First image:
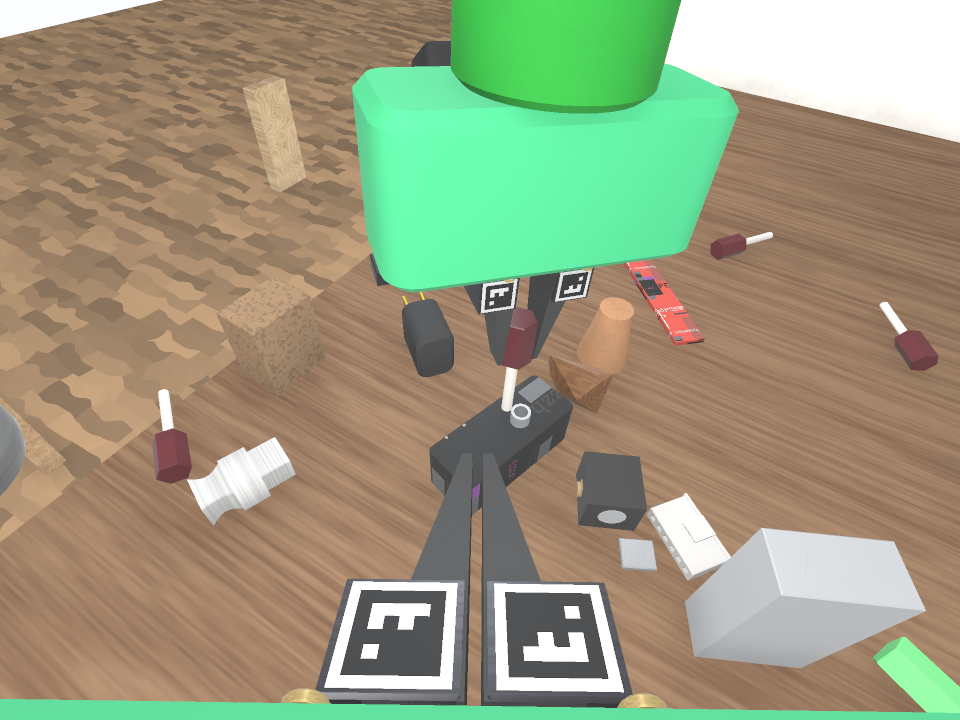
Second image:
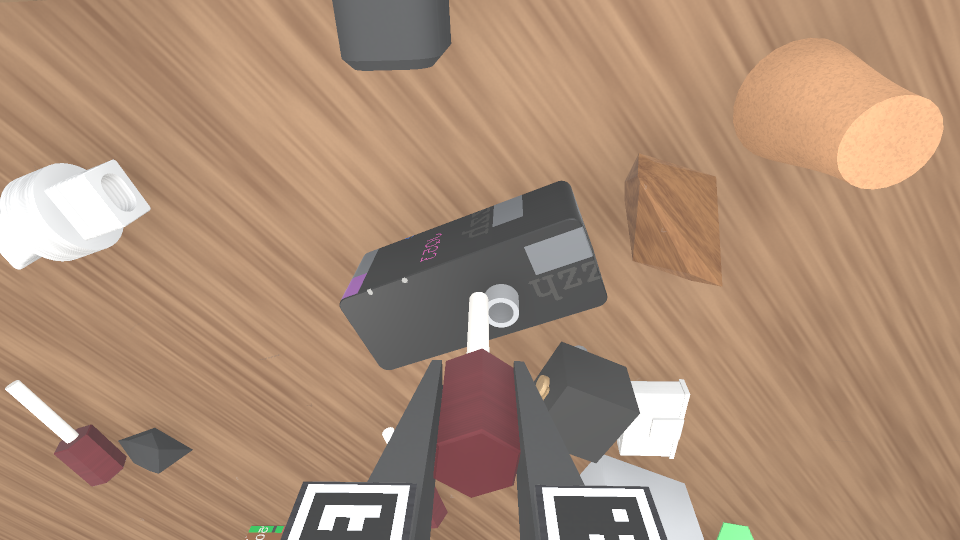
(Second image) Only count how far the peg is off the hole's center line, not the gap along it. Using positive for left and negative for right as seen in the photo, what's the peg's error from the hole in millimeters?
+7.1 mm

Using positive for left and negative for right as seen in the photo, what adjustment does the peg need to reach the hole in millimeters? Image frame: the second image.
-7.1 mm

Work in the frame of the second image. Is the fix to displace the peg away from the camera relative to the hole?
Yes

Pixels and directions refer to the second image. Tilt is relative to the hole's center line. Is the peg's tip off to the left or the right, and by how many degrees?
The left, 2°

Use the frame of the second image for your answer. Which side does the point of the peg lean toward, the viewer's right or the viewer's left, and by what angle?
The viewer's left, 2°

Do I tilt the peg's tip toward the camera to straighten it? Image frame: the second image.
Yes.

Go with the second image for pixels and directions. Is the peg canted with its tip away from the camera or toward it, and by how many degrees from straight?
Tip away from the camera, 4°
